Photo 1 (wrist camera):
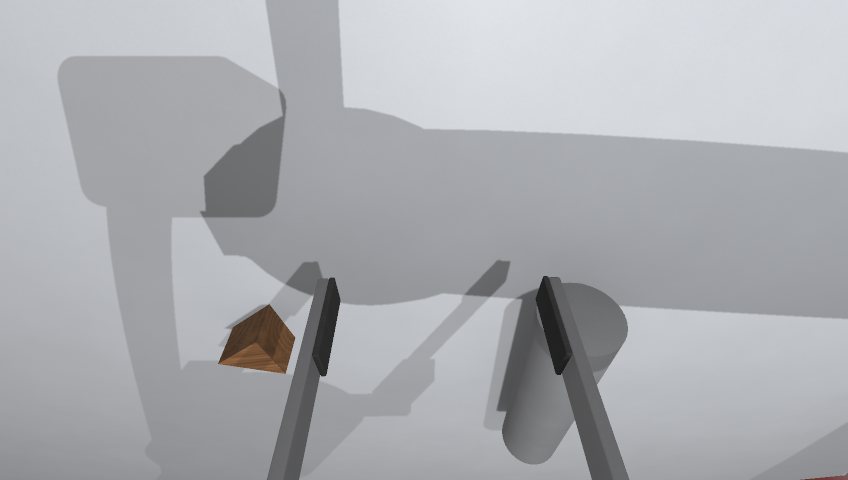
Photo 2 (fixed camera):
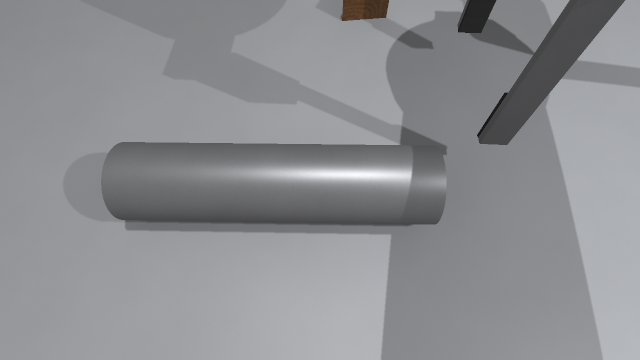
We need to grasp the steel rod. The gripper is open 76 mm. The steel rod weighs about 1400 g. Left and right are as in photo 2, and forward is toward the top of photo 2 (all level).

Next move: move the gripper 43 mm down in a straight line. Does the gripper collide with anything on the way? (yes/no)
yes
